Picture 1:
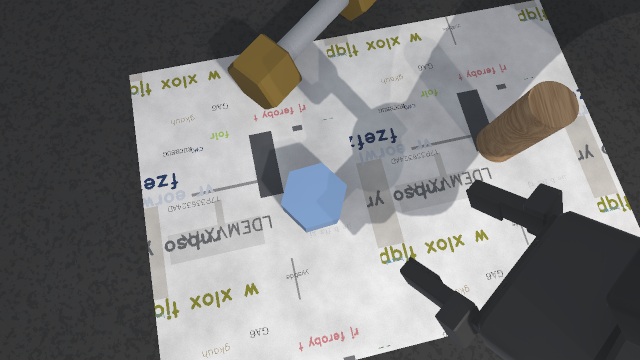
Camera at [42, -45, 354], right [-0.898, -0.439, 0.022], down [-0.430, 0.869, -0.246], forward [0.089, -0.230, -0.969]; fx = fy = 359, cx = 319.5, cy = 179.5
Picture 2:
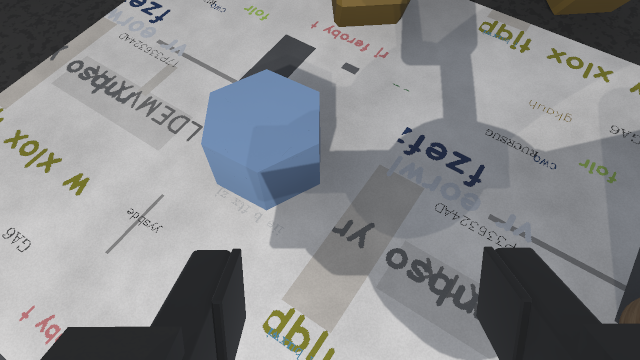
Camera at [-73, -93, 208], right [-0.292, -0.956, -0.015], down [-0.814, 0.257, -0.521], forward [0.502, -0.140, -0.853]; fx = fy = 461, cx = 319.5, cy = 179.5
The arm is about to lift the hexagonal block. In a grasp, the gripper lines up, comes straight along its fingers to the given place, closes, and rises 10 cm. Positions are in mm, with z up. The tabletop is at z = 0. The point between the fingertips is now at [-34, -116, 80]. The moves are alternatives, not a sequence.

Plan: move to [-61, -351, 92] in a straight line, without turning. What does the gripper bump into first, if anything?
The cylinder

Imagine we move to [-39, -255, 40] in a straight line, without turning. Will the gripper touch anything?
Yes.

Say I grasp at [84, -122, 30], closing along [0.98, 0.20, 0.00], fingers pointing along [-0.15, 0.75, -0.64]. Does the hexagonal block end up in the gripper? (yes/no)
no

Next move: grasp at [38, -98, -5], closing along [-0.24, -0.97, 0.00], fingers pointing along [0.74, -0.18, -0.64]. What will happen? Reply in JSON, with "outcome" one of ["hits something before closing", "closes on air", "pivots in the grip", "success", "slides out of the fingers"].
{"outcome": "hits something before closing"}

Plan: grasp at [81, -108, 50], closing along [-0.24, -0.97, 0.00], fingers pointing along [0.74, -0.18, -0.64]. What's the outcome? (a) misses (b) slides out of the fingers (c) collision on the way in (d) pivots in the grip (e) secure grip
a

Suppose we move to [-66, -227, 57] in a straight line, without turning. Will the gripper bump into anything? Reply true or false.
true

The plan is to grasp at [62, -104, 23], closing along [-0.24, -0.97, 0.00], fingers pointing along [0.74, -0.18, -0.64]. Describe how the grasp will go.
It's held firmly, and lifts cleanly.

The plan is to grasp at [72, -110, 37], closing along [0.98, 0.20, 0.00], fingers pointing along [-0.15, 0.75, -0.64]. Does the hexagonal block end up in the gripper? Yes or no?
Yes

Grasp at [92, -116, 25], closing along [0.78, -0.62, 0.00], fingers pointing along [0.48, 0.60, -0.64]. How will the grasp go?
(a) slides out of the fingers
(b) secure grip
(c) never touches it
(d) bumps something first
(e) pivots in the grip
d
